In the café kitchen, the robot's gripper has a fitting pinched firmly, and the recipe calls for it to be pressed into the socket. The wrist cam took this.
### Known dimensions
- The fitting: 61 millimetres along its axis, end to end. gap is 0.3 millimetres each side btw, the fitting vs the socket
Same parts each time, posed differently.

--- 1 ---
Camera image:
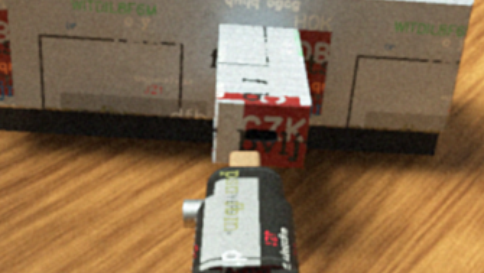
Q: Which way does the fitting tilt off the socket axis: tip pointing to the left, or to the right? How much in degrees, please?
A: 0 degrees
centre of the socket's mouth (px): (261, 135)
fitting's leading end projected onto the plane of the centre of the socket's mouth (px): (244, 149)

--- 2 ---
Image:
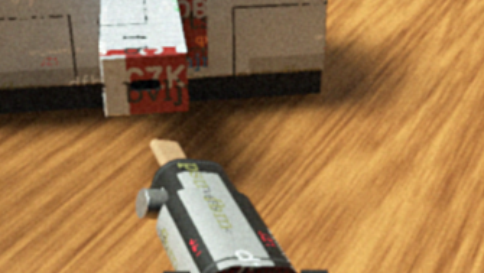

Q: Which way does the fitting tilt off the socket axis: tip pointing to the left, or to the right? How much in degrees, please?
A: 13 degrees left
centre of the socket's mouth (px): (145, 85)
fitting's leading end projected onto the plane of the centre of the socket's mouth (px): (157, 84)

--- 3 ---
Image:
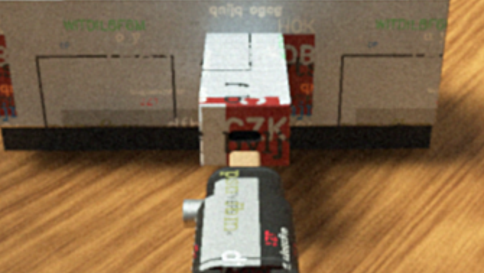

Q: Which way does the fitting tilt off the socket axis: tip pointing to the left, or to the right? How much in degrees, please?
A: 0 degrees
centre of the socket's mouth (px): (244, 136)
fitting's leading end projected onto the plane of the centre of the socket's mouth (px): (244, 136)

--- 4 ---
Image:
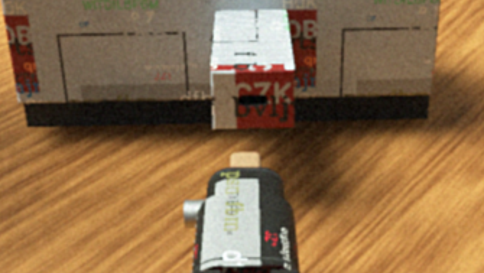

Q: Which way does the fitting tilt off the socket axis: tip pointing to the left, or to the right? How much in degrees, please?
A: 0 degrees
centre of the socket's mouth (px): (253, 100)
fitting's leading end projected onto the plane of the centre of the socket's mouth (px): (245, 103)

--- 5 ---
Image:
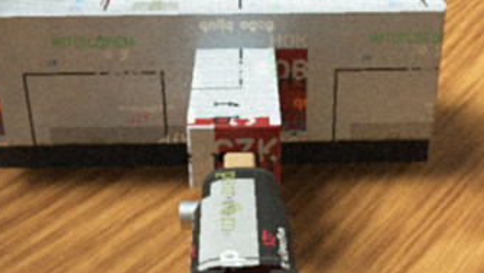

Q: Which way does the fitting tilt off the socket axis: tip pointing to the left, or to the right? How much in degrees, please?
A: 1 degree left
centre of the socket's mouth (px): (234, 157)
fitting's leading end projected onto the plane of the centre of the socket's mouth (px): (239, 150)

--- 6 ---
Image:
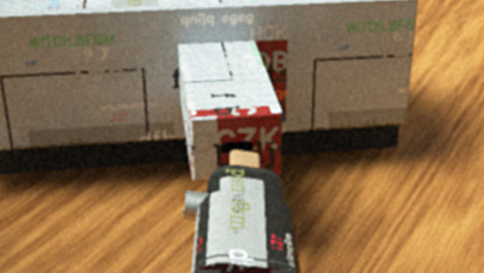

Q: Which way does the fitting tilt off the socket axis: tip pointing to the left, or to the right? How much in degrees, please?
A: 7 degrees right
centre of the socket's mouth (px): (236, 147)
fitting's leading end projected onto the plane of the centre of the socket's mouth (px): (241, 143)

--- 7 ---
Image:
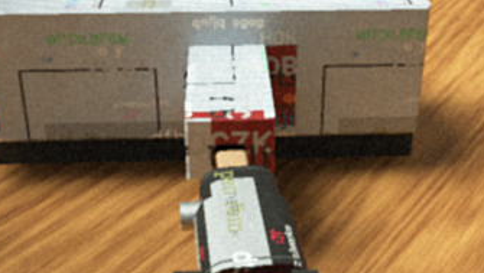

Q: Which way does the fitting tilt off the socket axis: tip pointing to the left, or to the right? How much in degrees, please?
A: 4 degrees left
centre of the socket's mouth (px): (230, 149)
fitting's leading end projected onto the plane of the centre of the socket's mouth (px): (230, 134)

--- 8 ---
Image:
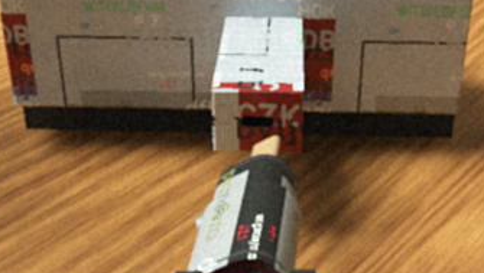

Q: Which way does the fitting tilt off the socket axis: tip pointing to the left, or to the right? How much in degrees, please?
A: 4 degrees right
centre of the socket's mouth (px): (257, 122)
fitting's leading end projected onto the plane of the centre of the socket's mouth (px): (268, 121)
